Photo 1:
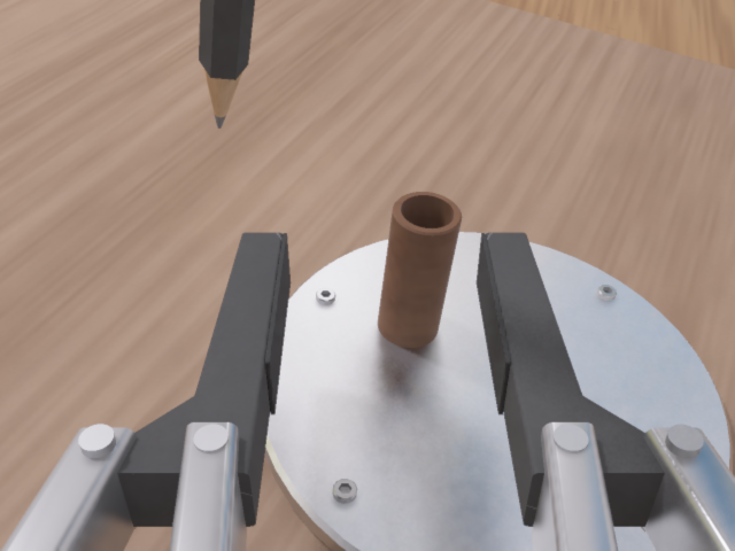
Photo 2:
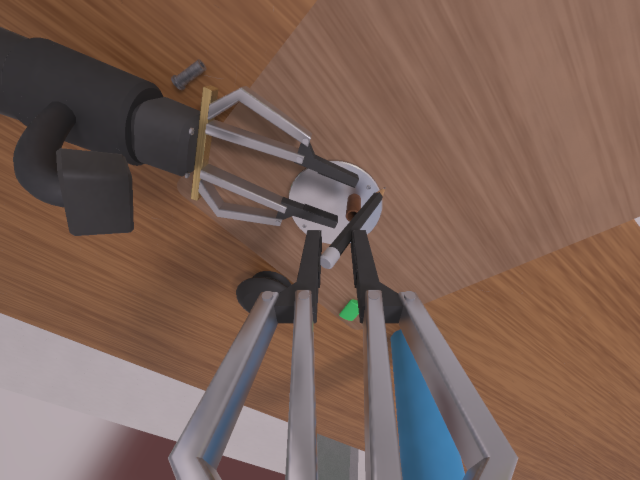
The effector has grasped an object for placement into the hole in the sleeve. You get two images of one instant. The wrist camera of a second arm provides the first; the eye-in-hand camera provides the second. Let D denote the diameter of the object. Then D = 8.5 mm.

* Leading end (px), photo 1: (219, 126)
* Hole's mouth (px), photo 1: (427, 211)
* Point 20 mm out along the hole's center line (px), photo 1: (442, 123)
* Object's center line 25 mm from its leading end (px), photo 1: (225, 34)
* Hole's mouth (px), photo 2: (353, 216)
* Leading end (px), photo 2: (385, 187)
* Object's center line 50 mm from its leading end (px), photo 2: (362, 216)
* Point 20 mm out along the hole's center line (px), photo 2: (352, 228)
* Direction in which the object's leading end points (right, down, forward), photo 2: [0.45, -0.54, 0.71]
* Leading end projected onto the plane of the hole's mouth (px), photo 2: (384, 182)
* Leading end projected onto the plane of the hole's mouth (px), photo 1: (221, 169)
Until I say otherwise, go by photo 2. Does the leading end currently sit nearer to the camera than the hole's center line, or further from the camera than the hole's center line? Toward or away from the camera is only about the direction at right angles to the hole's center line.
Nearer
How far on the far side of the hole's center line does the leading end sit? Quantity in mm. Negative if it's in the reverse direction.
-32.3
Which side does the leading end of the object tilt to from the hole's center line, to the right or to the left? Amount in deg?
Right, 21 degrees
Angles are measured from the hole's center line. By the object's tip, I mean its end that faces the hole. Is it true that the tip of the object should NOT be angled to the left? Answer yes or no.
no
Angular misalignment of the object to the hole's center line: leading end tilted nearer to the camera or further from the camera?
Further
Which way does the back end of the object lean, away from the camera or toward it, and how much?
Toward the camera, 3 degrees.
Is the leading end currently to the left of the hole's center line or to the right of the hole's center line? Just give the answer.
Right
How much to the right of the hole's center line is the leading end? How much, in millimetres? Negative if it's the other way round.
27.5
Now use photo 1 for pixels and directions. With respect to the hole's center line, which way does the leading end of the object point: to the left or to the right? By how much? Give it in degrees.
Left, 7 degrees
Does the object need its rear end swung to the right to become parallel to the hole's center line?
No
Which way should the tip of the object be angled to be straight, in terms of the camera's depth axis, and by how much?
Toward the camera, 20°
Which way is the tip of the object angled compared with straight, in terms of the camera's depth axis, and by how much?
Away from the camera, 20°
